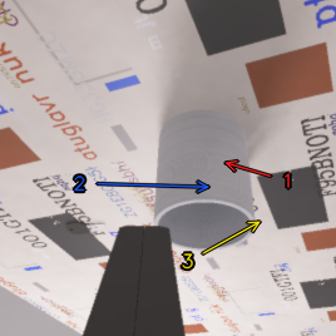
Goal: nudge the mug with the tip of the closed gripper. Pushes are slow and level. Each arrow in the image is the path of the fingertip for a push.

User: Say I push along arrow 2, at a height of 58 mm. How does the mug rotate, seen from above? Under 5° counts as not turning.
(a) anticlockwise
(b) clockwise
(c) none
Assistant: b
